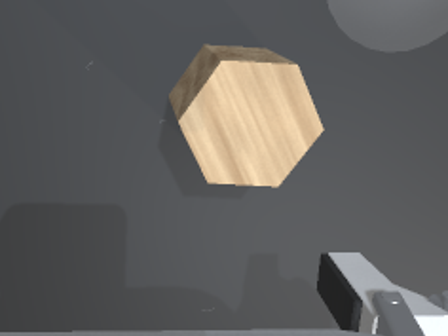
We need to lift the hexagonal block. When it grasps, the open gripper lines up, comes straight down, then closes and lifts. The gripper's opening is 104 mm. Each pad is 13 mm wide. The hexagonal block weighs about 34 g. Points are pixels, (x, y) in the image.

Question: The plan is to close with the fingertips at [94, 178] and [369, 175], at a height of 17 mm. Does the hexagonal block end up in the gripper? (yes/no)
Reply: no
